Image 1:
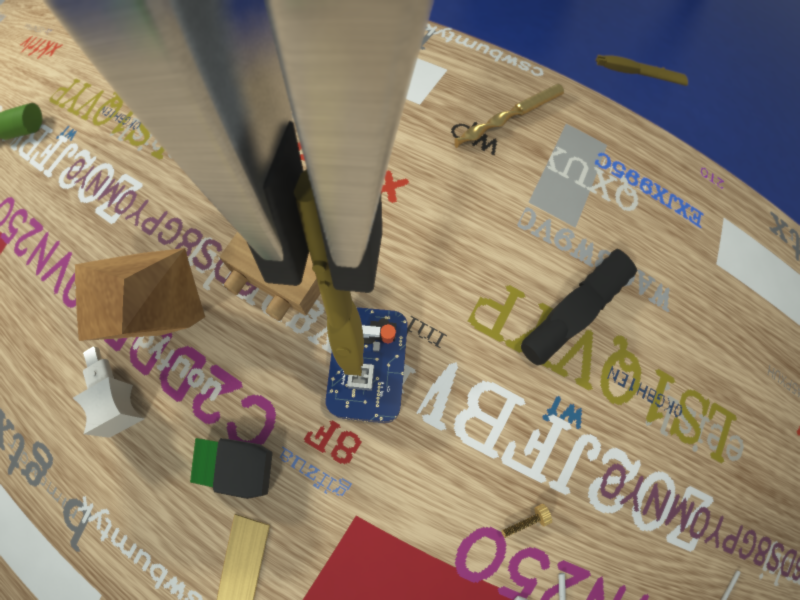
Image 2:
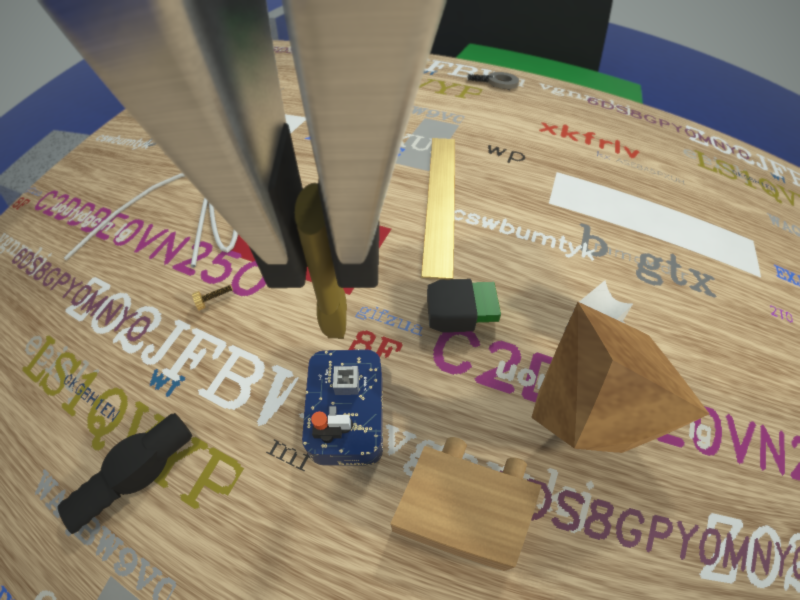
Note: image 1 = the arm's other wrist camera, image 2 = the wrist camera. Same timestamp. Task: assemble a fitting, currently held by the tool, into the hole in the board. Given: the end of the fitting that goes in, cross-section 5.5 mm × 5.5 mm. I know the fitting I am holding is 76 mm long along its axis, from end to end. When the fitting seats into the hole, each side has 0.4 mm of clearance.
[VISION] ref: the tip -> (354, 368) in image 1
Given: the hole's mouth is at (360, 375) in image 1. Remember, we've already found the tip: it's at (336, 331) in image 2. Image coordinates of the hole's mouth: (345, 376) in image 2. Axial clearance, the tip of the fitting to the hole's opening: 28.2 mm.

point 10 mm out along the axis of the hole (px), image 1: (358, 370)
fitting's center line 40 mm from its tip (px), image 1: (336, 294)
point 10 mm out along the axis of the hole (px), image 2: (342, 363)
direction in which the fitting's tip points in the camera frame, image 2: [-0.06, 0.38, 0.92]
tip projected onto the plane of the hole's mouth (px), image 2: (345, 371)
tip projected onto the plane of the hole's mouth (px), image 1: (359, 381)
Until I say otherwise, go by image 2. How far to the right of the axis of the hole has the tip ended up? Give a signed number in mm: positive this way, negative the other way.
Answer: 0.6
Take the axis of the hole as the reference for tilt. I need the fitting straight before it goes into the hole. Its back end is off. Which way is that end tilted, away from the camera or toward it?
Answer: Toward the camera.
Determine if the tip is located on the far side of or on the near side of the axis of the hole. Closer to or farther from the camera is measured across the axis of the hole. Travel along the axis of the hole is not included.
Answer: far side
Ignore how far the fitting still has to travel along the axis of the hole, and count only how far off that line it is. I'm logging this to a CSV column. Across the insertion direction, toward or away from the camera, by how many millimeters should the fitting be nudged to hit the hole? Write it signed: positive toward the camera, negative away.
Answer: 2.3
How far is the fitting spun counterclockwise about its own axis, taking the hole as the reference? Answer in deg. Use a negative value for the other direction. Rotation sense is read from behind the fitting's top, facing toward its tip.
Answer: -1
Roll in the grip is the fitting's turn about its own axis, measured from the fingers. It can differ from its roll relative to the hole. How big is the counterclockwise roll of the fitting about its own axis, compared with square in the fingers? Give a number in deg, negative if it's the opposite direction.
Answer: 0
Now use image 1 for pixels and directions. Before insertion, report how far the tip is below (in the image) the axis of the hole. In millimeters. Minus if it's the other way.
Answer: 2.3
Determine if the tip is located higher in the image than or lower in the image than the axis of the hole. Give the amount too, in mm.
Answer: lower, 2.3 mm
